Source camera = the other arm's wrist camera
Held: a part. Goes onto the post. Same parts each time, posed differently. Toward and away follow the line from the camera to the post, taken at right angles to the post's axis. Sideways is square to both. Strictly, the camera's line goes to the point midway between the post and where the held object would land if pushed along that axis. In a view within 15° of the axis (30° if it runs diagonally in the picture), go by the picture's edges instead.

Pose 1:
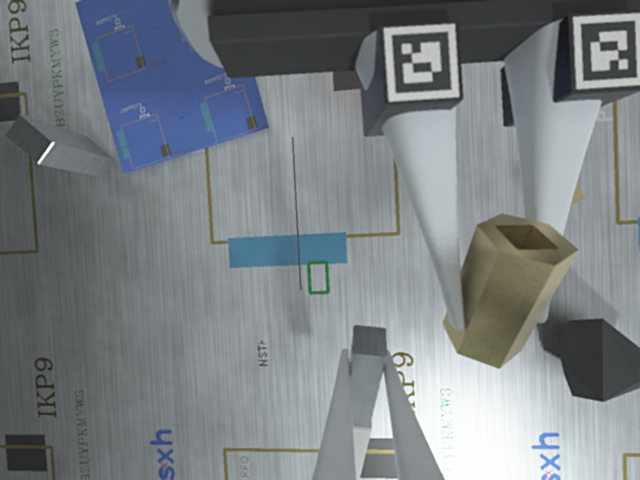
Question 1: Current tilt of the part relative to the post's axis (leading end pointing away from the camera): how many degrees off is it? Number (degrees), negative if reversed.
-6

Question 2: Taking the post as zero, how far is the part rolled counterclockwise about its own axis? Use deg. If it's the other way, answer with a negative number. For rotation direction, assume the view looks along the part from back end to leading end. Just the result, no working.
12

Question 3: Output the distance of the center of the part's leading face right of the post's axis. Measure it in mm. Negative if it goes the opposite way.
27
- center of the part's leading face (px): (480, 337)
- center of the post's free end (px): (369, 340)
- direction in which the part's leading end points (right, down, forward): [-0.04, 0.82, 0.57]
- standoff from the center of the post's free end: 1 mm

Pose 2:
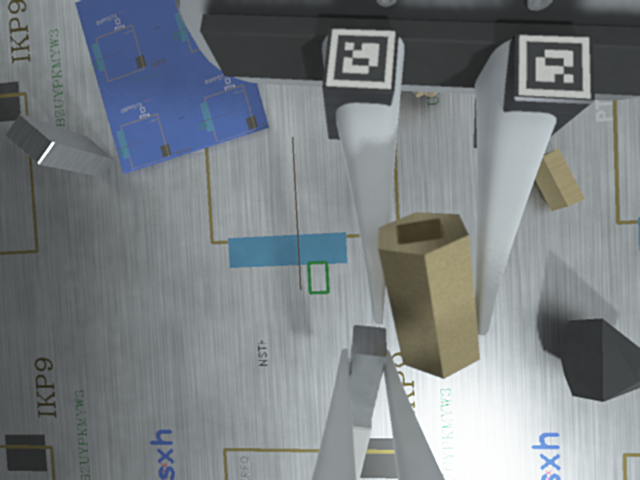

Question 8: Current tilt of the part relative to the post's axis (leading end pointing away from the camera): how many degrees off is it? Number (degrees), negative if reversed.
-8

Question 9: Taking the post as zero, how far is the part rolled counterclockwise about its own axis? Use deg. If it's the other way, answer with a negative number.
-1

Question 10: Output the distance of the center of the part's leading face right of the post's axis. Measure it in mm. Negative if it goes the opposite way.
17

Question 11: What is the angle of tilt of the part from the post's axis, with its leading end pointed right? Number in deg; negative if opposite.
20
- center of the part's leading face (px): (437, 347)
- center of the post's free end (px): (369, 340)
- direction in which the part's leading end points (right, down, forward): [0.26, 0.87, 0.42]
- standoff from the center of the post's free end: 6 mm

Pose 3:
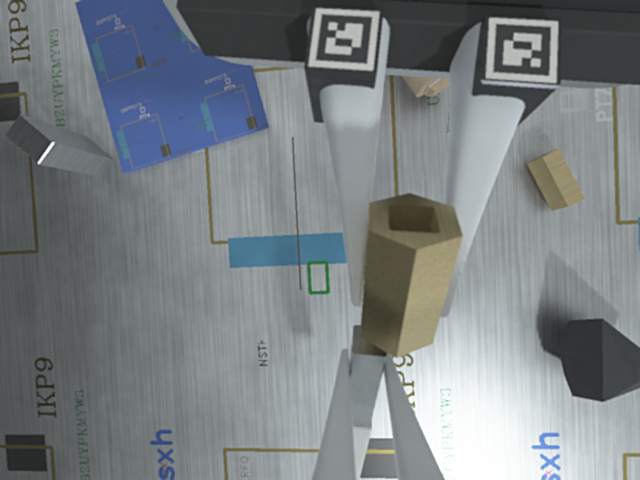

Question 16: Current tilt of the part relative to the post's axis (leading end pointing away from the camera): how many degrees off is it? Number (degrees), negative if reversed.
-2

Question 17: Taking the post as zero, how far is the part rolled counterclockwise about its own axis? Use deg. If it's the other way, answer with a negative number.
-1

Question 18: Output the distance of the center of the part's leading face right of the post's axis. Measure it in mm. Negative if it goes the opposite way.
6

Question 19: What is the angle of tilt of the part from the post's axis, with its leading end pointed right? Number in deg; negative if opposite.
2
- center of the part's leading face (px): (395, 324)
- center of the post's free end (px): (369, 340)
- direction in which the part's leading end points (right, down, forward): [0.02, 0.79, 0.61]
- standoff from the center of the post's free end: 8 mm

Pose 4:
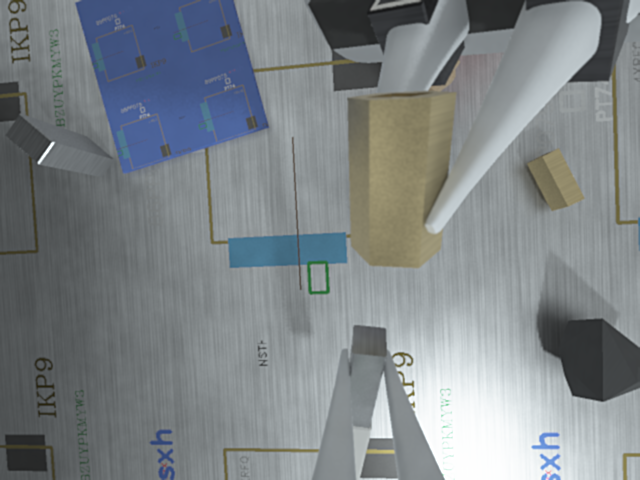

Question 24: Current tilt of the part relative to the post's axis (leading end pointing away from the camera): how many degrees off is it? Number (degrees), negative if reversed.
-13

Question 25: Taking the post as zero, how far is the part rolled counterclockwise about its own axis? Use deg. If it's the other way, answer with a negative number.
-35

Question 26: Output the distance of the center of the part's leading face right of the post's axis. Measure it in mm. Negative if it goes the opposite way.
2

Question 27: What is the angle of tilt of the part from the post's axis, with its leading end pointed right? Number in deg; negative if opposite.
8
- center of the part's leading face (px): (394, 248)
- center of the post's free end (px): (369, 340)
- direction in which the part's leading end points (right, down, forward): [0.06, 0.90, 0.43]
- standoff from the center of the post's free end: 29 mm

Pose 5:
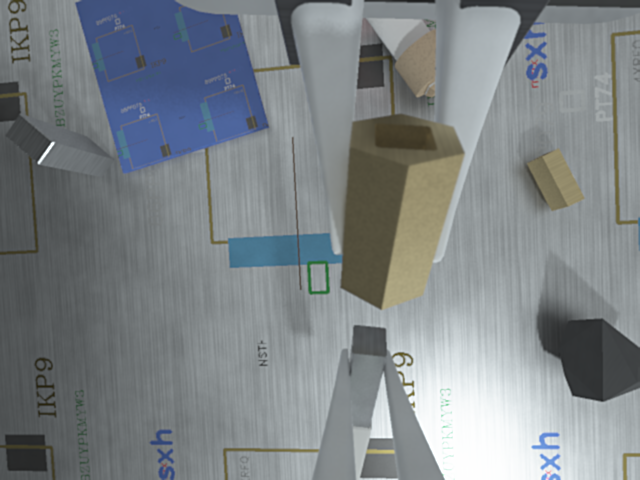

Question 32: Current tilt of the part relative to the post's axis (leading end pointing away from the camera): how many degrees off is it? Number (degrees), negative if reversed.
0

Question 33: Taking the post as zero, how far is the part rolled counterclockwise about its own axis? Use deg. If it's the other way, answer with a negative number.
0

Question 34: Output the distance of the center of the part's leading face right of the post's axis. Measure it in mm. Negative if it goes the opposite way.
0

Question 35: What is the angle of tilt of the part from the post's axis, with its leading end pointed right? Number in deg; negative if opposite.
0
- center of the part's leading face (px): (380, 275)
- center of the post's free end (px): (369, 340)
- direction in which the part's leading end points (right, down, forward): [-0.01, 0.76, 0.65]
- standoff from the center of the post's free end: 26 mm

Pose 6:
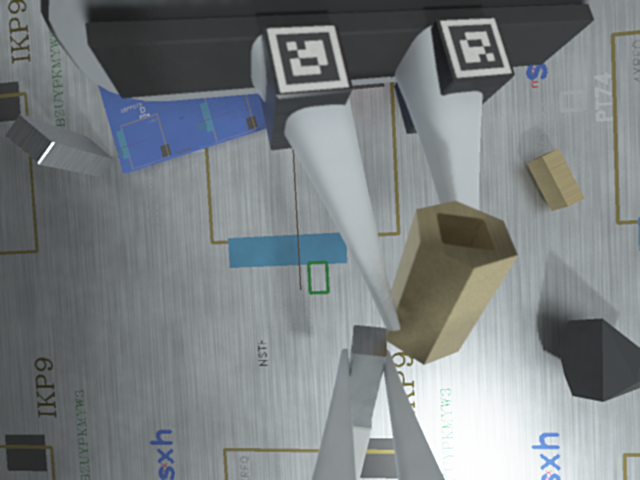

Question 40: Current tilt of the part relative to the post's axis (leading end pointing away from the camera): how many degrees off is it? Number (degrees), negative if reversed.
0

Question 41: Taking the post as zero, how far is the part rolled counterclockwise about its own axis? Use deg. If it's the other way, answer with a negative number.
-1

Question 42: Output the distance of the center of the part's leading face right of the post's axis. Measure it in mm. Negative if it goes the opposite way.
12

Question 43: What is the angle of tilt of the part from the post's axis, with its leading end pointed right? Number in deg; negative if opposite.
-4
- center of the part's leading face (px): (420, 329)
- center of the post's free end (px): (369, 340)
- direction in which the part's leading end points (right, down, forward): [-0.07, 0.74, 0.67]
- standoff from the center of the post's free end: 8 mm

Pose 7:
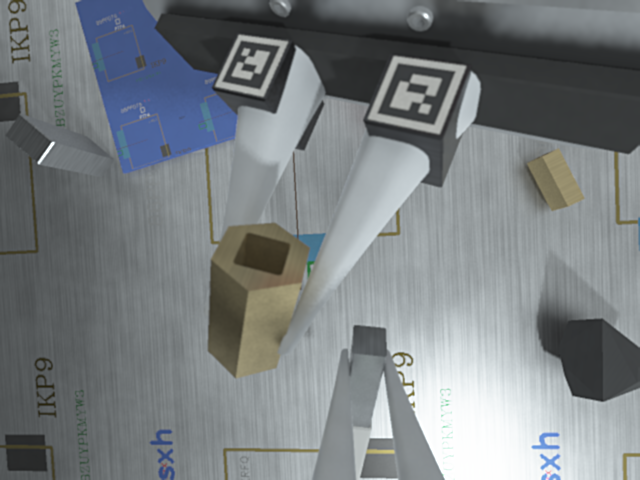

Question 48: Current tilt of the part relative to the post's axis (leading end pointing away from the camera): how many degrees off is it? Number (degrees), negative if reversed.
2

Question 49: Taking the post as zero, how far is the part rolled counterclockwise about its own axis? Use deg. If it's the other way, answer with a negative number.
-1

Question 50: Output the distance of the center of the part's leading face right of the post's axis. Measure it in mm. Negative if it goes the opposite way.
-33

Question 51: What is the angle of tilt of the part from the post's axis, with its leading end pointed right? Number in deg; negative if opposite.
-13
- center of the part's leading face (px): (247, 342)
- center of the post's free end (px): (369, 340)
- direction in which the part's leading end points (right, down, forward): [-0.23, 0.73, 0.65]
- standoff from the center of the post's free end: 3 mm
